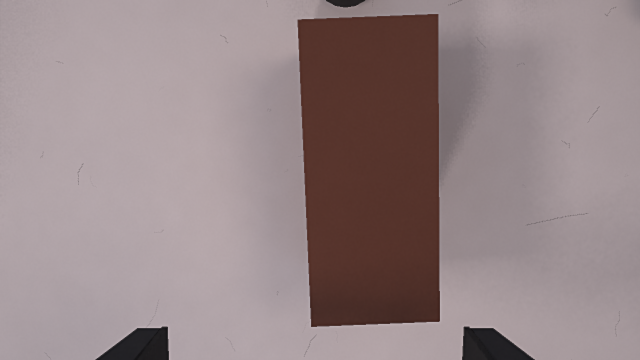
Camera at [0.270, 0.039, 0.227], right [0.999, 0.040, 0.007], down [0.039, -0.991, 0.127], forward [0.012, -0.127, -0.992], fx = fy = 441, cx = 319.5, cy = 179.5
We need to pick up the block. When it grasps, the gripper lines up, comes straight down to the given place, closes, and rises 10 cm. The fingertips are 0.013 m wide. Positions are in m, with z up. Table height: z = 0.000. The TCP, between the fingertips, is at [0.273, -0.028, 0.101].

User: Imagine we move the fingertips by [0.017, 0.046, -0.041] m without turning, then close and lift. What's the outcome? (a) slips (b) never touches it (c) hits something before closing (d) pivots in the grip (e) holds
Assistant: e
